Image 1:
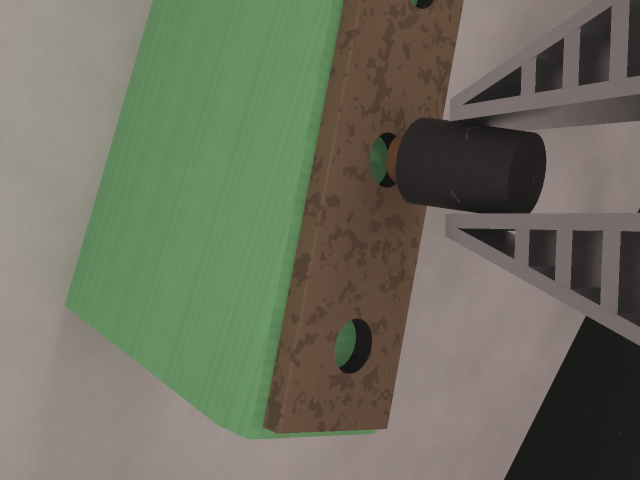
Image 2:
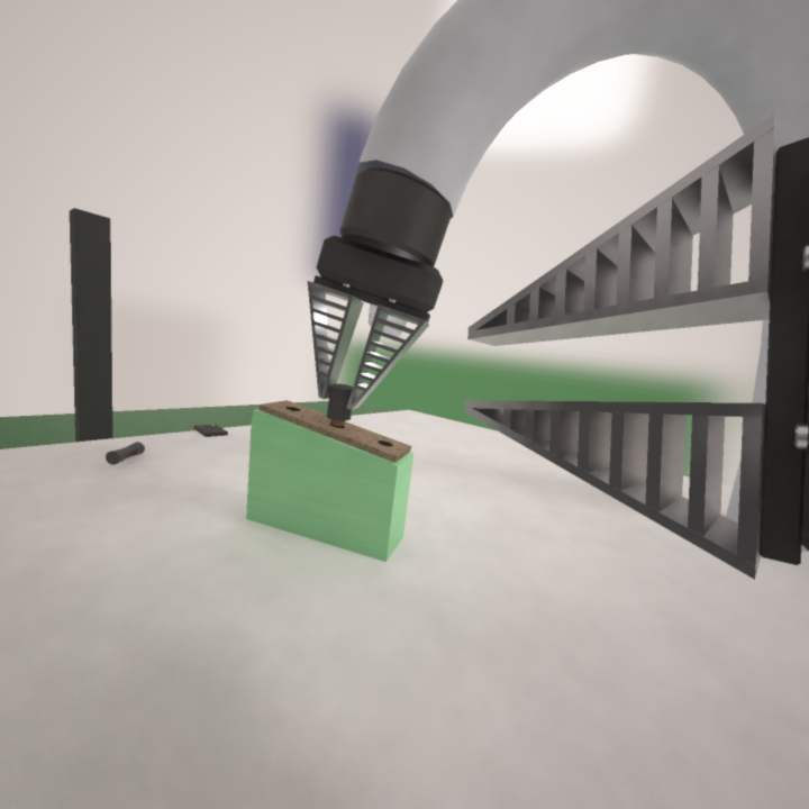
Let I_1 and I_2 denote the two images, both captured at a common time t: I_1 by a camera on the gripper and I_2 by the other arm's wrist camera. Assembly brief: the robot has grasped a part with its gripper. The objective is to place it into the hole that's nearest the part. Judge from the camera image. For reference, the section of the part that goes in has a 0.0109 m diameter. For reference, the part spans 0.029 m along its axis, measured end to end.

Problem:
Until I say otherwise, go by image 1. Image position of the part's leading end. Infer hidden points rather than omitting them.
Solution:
(400, 158)
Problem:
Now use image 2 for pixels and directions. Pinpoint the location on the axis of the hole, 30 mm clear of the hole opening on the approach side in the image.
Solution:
(346, 388)
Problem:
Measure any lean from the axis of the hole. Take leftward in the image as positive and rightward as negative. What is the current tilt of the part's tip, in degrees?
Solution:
-7°
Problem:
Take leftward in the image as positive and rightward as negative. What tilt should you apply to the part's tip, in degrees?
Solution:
7°
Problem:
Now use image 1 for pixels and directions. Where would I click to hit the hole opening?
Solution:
(387, 160)
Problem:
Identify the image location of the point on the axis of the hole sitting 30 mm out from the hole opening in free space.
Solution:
(512, 160)
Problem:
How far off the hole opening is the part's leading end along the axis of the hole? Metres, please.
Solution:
0.002 m
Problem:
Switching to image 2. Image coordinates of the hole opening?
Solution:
(337, 425)
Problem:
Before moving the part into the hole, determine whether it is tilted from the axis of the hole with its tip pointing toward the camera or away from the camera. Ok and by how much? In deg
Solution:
Away, 3°
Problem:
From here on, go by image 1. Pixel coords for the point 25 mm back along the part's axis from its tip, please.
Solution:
(505, 173)
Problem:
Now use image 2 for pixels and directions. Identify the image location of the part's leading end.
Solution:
(338, 423)
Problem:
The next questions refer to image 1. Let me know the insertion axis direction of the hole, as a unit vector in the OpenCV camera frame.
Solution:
[-0.70, -0.09, 0.70]
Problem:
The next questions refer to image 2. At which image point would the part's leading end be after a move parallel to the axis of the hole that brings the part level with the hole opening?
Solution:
(337, 426)
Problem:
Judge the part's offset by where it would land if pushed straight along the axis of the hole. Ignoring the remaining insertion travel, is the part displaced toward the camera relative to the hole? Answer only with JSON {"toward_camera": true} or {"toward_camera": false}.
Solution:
{"toward_camera": true}
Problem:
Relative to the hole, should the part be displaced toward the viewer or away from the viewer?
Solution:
Away from the viewer
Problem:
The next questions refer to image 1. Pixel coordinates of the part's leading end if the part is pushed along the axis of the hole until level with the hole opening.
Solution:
(392, 158)
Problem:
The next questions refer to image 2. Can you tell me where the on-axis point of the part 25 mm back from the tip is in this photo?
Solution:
(341, 392)
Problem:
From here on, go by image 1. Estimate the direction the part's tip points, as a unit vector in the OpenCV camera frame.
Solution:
[-0.75, -0.19, 0.63]
